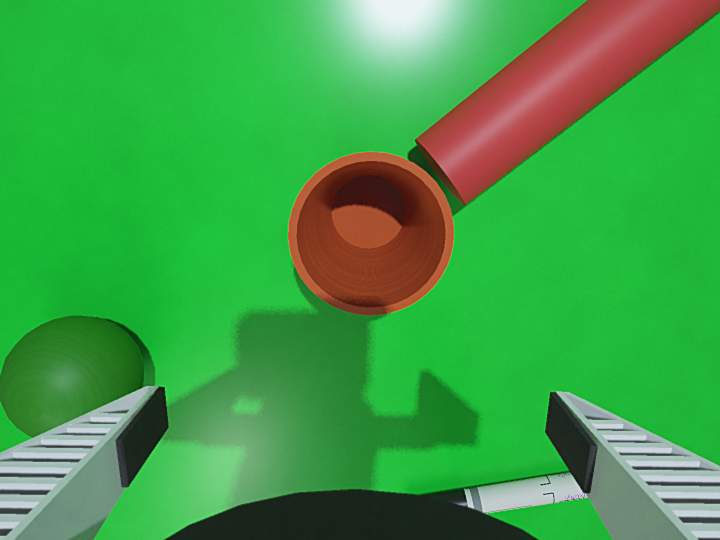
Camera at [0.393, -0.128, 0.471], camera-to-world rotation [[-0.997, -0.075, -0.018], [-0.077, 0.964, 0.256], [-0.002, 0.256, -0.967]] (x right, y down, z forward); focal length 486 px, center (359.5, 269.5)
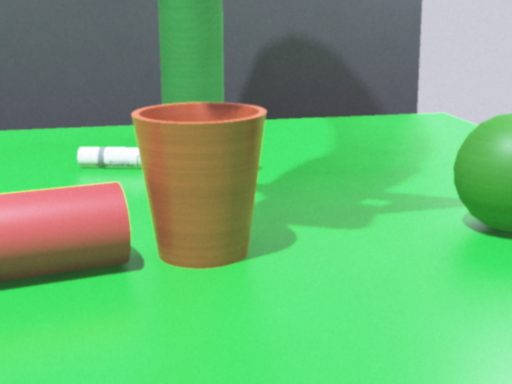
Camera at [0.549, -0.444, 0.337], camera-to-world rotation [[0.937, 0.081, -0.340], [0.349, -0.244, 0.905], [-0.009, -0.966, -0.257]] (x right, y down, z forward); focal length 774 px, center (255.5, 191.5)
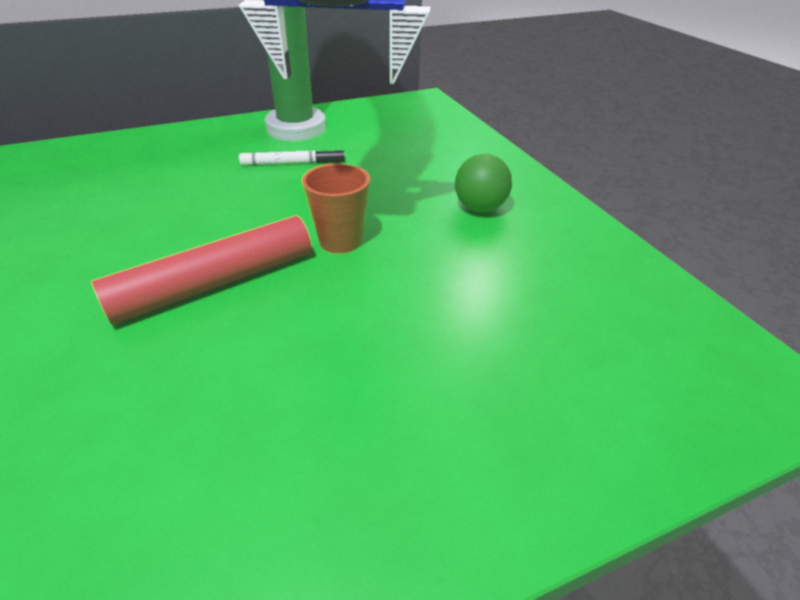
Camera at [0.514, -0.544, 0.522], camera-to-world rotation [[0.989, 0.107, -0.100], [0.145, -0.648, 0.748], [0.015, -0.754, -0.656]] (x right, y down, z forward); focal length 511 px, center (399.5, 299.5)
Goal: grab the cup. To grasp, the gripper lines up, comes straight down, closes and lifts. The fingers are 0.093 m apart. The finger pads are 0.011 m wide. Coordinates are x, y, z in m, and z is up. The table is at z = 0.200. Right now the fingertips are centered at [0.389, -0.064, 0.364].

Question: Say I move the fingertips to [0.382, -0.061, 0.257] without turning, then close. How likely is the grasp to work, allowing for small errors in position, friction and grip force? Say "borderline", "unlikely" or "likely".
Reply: unlikely

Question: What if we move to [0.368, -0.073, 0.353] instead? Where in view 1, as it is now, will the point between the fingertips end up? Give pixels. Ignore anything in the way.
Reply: [438, 361]

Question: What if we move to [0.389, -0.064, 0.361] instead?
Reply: [357, 401]
